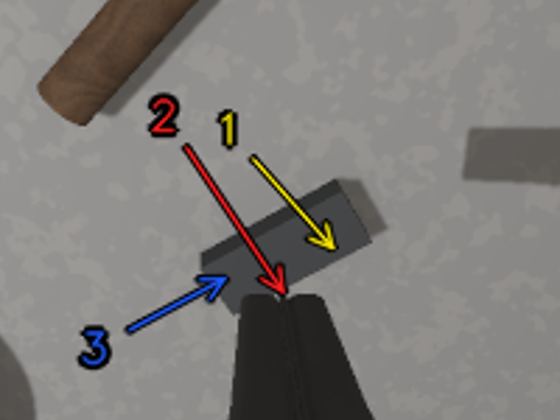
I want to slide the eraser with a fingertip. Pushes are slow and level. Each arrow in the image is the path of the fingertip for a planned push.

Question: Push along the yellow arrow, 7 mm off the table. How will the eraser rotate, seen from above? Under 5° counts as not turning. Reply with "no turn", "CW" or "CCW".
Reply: CW
